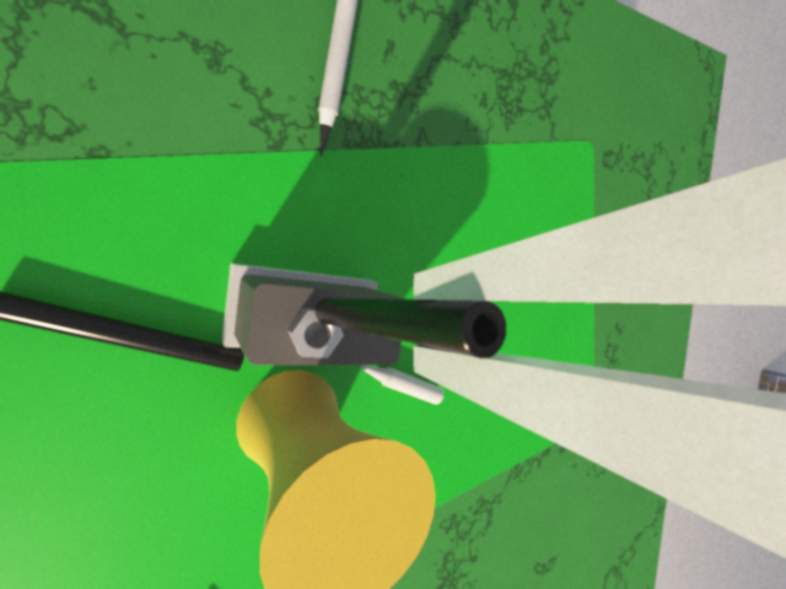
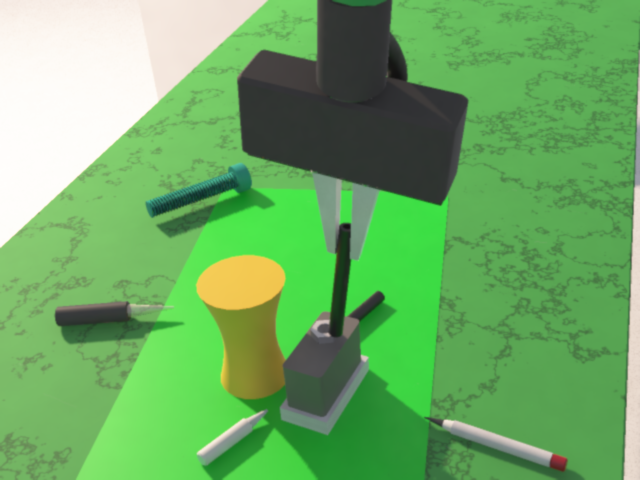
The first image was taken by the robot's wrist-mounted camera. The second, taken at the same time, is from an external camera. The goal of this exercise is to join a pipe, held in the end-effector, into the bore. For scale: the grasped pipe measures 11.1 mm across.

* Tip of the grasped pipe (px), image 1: [328, 310]
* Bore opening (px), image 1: [318, 334]
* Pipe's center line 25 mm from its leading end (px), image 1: [349, 313]
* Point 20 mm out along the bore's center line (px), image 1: [335, 347]
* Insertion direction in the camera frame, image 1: [-0.48, -0.14, 0.87]
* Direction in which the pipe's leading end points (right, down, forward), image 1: [-0.45, 0.00, 0.89]
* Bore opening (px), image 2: [324, 328]
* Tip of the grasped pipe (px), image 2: [335, 332]
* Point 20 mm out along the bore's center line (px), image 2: [322, 307]
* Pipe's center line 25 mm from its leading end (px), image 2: [338, 307]
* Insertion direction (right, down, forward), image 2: [0.07, 0.82, 0.56]
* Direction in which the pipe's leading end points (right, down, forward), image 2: [-0.07, 0.81, 0.58]
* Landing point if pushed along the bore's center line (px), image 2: [335, 333]
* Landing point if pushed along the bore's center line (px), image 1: [327, 310]
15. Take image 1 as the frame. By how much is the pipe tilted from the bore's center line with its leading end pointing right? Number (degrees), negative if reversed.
1.2
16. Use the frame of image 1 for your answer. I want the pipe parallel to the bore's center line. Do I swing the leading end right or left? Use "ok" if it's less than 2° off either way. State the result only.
ok
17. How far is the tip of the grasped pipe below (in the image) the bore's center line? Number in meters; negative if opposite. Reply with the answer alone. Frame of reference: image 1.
-0.0097
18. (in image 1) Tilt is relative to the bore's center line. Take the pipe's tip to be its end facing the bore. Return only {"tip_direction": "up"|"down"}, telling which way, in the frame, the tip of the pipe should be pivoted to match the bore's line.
{"tip_direction": "up"}
